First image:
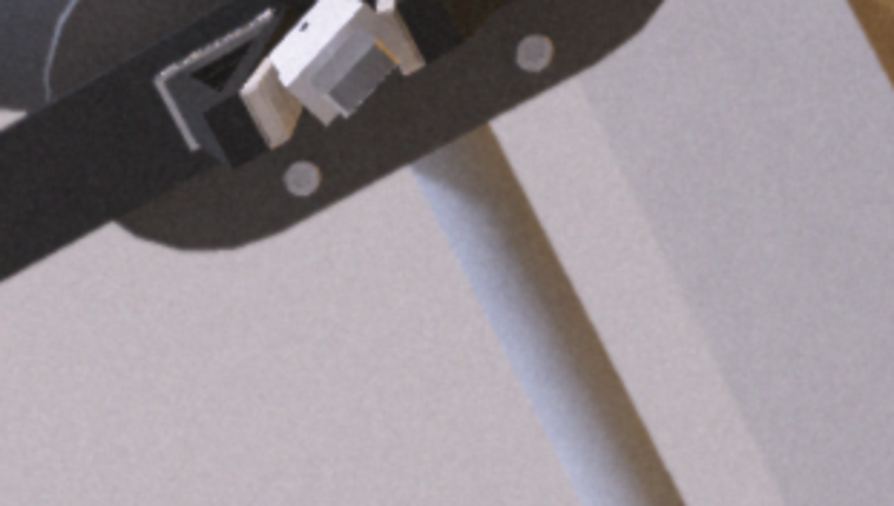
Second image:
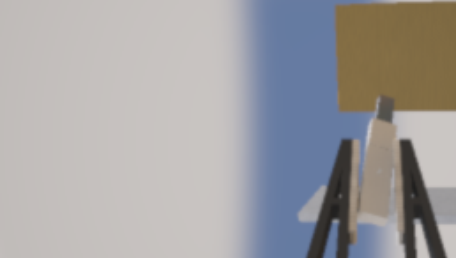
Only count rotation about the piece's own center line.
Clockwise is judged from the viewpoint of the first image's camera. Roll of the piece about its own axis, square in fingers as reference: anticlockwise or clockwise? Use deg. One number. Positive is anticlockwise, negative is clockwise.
18.3

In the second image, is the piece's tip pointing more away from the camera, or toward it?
away

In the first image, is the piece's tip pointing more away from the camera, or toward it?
toward
